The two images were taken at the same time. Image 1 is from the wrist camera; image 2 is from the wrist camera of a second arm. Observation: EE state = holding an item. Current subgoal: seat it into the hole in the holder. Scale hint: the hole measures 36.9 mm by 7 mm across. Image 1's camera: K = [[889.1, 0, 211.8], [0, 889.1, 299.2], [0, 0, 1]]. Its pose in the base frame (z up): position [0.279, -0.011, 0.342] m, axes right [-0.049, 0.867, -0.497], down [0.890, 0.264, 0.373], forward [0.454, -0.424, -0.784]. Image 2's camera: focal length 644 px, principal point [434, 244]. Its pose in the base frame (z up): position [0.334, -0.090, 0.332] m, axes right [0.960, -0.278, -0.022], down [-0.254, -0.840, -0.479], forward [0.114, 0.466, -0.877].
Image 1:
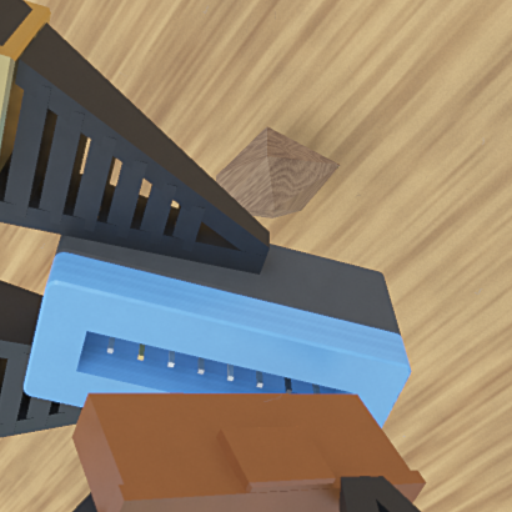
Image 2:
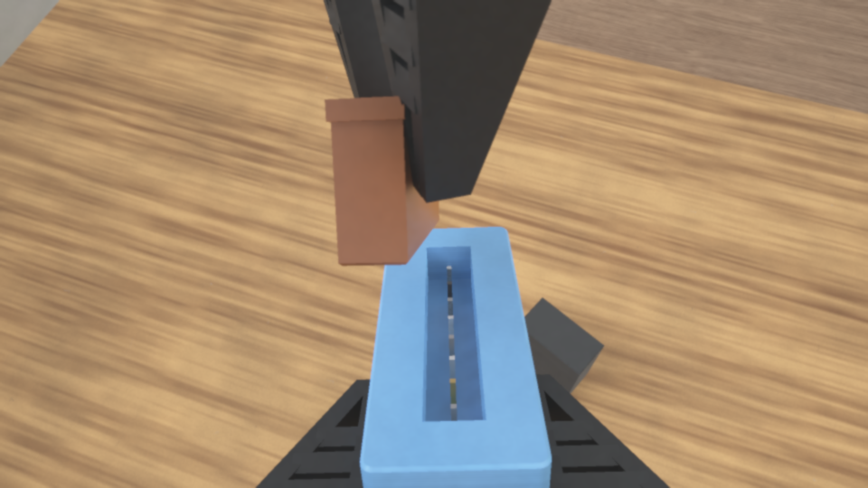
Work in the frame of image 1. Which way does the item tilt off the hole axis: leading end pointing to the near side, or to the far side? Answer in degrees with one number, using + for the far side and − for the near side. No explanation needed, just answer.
-7
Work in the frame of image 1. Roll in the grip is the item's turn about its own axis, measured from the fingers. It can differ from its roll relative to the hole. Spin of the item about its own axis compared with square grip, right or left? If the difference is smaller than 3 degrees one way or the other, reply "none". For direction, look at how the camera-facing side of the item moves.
Right
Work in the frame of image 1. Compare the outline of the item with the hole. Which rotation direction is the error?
Clockwise
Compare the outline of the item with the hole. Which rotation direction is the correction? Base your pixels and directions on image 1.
Counterclockwise
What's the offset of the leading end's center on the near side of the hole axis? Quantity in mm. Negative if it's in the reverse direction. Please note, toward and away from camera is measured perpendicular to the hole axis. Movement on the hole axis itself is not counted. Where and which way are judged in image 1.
+6
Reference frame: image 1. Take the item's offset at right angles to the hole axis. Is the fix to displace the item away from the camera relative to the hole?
Yes
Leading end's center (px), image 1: [223, 412]
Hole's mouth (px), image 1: [215, 382]
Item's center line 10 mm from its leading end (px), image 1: [257, 475]
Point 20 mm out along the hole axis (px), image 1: [215, 491]
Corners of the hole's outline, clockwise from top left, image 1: [86, 330], [353, 392], [335, 429], [76, 371]
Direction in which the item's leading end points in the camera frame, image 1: [-0.36, -0.61, 0.71]
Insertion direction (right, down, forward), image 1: [0.00, -0.56, 0.83]
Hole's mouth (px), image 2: [450, 317]
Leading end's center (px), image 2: [400, 239]
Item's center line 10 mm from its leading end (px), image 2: [396, 157]
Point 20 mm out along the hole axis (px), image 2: [446, 181]
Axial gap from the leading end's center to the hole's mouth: 13 mm
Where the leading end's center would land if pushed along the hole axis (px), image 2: [406, 322]
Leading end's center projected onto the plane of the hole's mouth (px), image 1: [223, 347]
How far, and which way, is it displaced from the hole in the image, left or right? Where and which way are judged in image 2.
6 mm left
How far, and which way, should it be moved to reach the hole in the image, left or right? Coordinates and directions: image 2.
6 mm right
